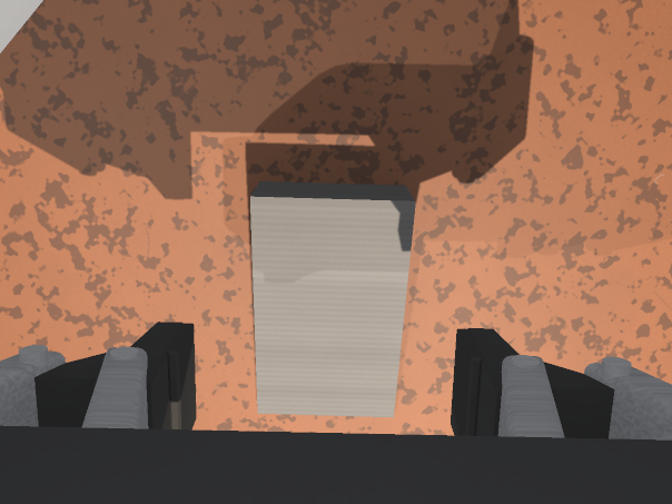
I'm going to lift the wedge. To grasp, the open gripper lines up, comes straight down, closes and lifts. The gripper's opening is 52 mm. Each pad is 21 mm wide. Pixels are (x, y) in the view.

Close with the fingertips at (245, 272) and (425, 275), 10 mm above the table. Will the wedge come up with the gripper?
Yes
